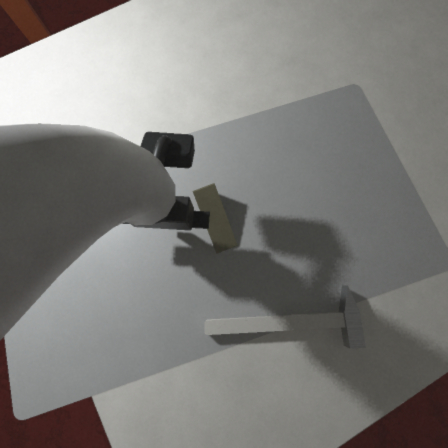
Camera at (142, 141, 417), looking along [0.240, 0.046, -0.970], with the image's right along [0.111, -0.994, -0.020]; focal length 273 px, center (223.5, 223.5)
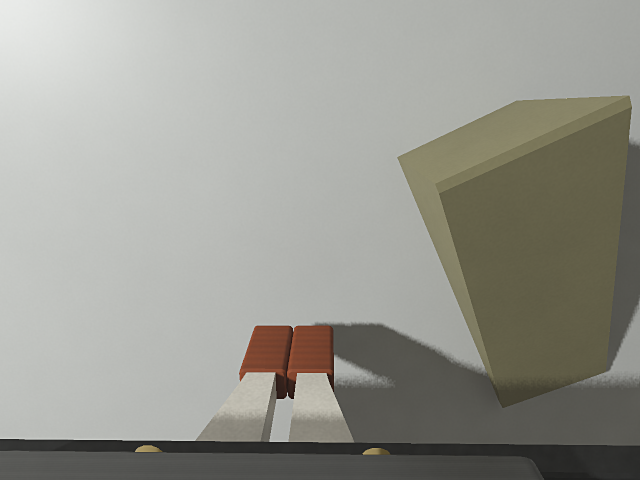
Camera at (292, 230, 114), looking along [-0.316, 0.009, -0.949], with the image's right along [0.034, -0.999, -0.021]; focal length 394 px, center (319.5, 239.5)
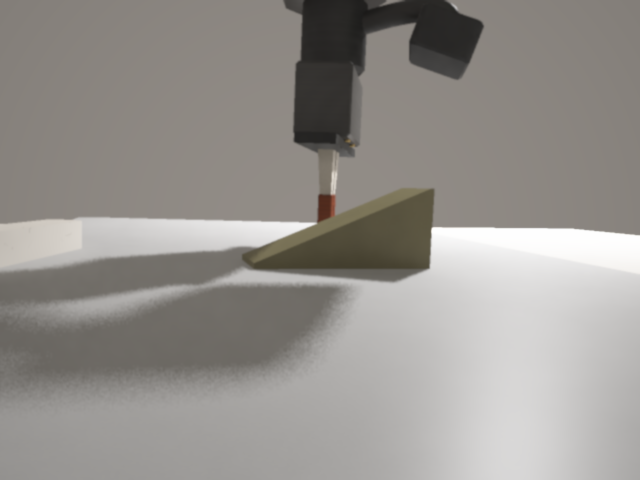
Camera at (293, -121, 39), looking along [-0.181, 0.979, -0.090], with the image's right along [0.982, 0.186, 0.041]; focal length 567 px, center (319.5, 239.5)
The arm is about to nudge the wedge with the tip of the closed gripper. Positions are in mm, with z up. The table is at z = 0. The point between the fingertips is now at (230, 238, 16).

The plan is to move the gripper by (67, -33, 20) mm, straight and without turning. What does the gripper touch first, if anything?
The wedge

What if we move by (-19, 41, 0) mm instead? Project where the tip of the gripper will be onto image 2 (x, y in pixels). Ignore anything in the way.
(159, 388)

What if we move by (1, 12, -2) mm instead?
(254, 331)

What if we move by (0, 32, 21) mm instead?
(153, 381)

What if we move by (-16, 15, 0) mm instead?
(244, 381)
